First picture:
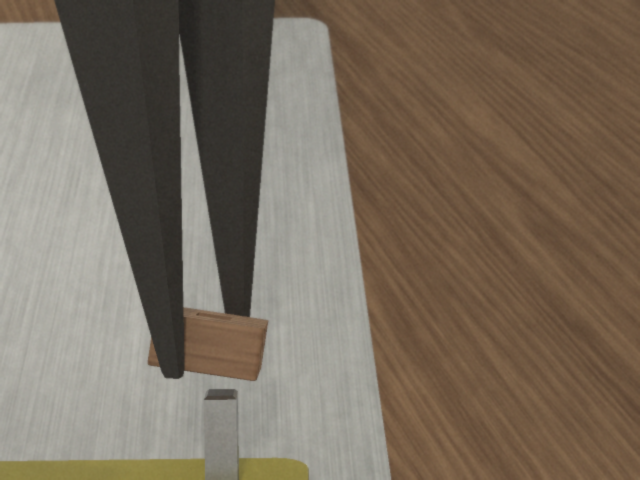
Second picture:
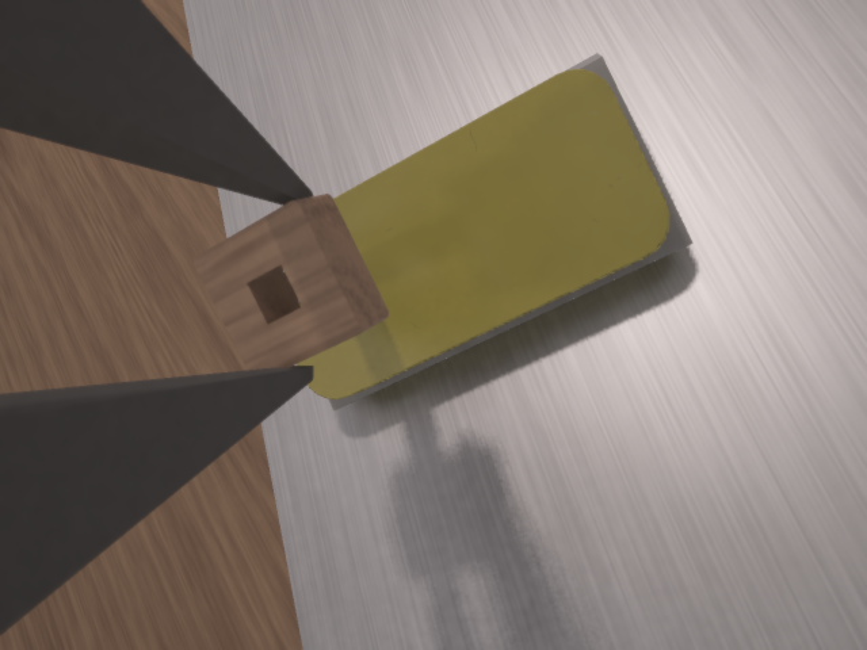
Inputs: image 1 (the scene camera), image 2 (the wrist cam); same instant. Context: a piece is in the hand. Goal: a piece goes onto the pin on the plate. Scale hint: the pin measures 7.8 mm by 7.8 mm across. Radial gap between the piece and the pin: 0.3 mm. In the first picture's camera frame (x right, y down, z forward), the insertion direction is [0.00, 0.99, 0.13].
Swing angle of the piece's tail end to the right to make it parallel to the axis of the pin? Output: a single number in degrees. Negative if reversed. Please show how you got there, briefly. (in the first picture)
Leading end at x=206, y=366
10 mm back along its center line: x=212, y=326
If it were straight, that would be at x=205, y=326
The difference has a component of 6.9 px to the right
At about 4.15 px/mm, that's 6.9 / 4.15 = 1.7 mm
Its tail end leans asin(1.7 / 10) = 10° that way, so its leading end points to the left
=> -10

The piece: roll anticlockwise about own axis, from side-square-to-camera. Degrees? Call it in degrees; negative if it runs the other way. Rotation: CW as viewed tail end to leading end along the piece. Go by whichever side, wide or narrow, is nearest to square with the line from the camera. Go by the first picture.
-4

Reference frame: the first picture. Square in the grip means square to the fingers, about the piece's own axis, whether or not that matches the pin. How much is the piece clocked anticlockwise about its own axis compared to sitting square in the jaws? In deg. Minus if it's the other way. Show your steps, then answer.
Across its leading end, its midline runs from x=153, y=358 to x=258, y=374
Square in the fingers, that would run from x=160, y=357 to x=253, y=376
So it's rolled about 23° anticlockwise
=> 23

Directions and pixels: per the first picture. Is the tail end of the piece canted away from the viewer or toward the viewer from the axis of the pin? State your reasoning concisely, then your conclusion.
If it were straight, the piece would be seen about 76° from end-on
It's seen about 82° from end-on
Its tail end leans 82 - 76 = 6° away from the viewer, so its leading end points toward the viewer
=> away

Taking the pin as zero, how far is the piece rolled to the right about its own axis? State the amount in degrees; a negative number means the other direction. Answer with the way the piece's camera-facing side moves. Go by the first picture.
-1

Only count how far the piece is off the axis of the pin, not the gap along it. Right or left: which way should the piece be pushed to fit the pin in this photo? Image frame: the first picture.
It should be pushed to the right.

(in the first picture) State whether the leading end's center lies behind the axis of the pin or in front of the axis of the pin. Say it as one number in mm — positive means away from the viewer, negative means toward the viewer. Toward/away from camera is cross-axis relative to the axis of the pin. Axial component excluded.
2.3

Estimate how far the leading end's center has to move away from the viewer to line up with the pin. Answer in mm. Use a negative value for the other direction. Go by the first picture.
-2.3
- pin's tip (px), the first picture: x=220, y=392
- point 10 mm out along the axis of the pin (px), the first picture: x=220, y=351
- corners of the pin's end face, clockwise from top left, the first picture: x=209, y=389, x=234, y=388, x=233, y=395, x=207, y=395
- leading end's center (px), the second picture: x=308, y=281
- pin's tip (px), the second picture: x=302, y=279
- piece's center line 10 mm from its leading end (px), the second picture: x=281, y=292
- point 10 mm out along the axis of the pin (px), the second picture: x=279, y=280
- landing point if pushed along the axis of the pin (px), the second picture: x=321, y=280
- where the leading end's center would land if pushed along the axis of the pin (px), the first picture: x=206, y=390

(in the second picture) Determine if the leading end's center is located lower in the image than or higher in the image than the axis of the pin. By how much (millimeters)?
lower, 0.5 mm
